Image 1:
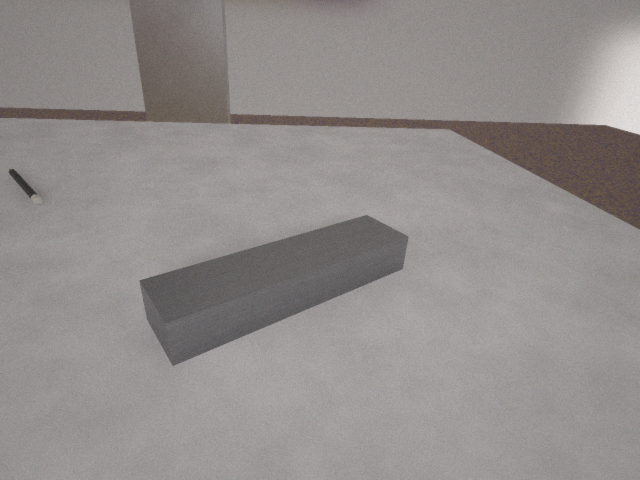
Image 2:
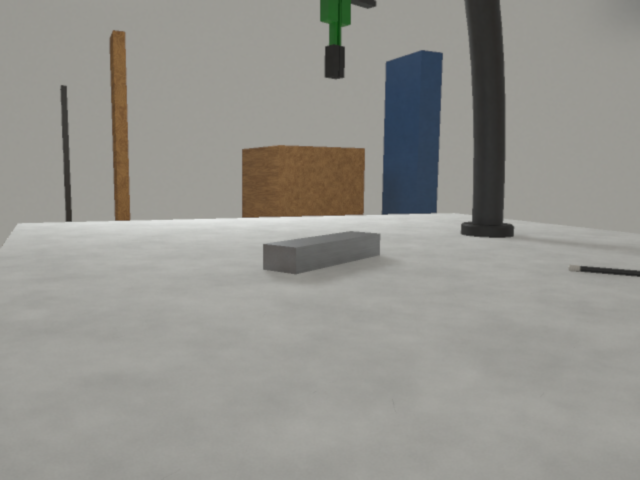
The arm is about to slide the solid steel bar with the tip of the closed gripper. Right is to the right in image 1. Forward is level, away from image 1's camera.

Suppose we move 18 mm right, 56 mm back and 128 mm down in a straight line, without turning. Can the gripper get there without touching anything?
Yes
